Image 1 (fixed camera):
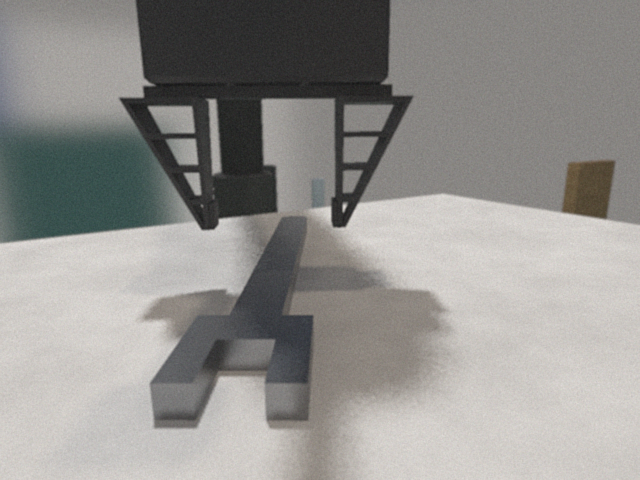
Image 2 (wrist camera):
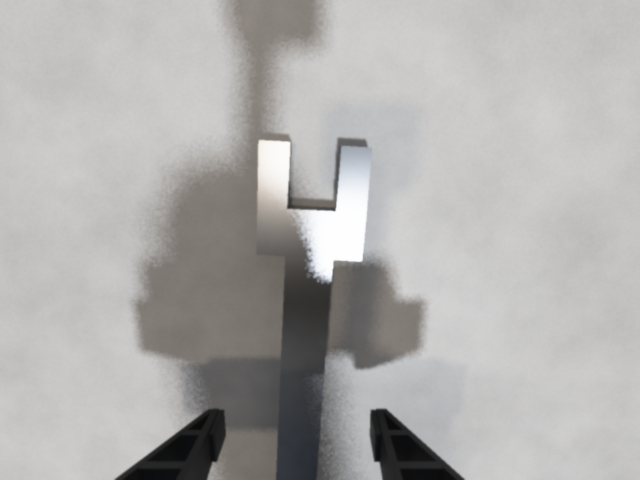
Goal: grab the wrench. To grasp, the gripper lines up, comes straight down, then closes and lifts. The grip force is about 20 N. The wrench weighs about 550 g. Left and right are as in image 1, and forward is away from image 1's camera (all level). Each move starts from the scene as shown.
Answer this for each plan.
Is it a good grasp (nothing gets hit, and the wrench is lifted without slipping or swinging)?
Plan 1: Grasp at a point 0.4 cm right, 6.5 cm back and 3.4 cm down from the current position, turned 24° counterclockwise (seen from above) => No.
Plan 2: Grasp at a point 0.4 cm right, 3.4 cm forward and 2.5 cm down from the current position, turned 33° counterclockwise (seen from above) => No.
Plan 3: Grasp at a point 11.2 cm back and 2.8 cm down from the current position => No.
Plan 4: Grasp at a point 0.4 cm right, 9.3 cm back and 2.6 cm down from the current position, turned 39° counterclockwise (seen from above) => No.
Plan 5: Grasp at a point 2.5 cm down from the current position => Yes.
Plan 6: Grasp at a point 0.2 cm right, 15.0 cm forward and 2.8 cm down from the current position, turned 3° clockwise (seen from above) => No.
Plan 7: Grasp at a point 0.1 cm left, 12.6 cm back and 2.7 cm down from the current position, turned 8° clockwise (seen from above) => No.
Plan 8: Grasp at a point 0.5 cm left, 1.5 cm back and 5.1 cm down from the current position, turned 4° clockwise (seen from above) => No.
